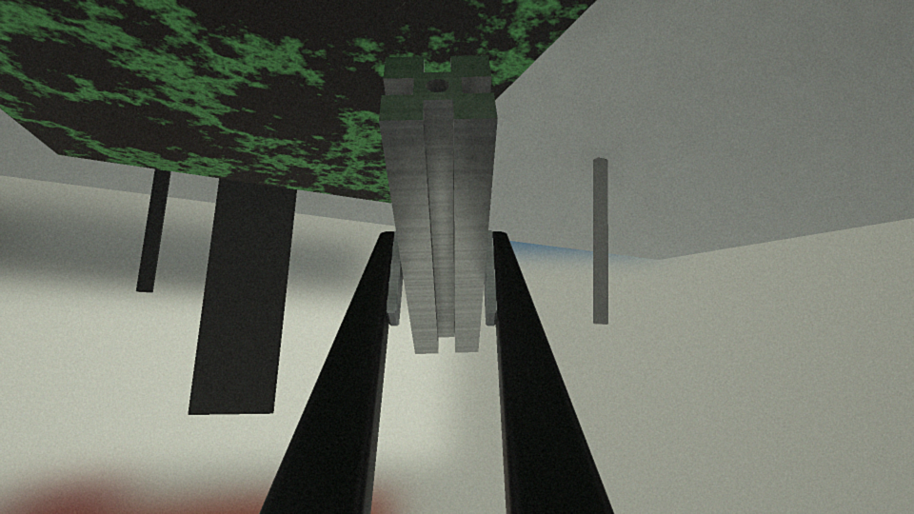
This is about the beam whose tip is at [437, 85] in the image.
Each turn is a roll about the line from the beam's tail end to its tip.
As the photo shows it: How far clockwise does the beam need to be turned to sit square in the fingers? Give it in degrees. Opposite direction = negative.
2.1
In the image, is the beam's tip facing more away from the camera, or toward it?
toward
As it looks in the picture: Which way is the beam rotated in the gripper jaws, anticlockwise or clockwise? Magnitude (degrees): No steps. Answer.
2.1 degrees anticlockwise
